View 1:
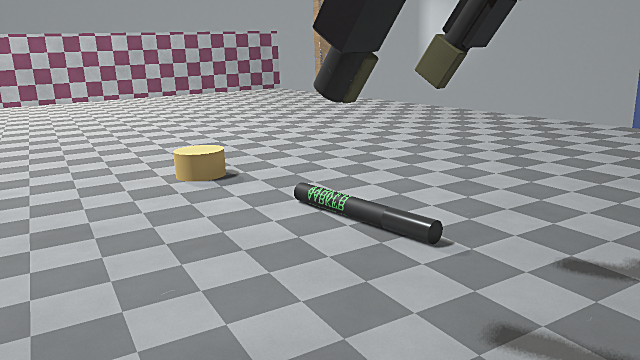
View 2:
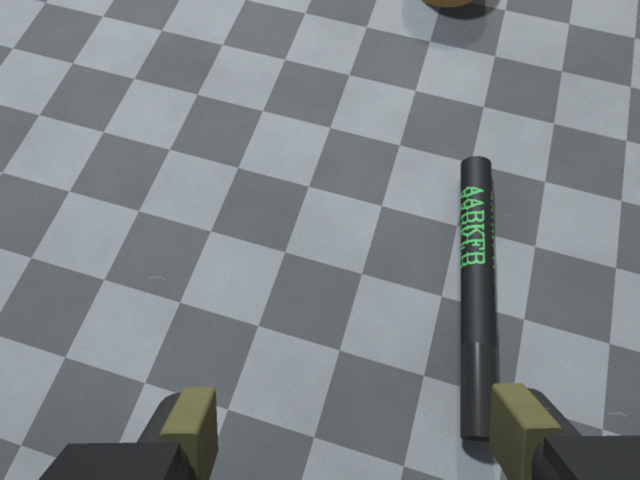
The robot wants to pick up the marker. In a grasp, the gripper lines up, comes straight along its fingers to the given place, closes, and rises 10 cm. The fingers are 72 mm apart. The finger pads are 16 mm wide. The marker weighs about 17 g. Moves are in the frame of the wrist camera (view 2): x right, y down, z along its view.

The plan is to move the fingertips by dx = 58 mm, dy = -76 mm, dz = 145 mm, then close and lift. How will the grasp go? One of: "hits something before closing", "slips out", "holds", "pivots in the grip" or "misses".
holds

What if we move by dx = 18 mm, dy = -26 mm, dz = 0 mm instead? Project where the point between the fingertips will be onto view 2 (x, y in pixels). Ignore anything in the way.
(420, 320)

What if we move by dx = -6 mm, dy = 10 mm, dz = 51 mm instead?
(327, 401)

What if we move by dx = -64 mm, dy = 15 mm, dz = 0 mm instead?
(113, 477)

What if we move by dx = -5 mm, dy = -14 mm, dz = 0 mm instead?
(336, 367)

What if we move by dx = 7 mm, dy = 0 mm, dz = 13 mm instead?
(376, 403)

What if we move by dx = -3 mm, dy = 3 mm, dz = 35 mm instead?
(336, 393)
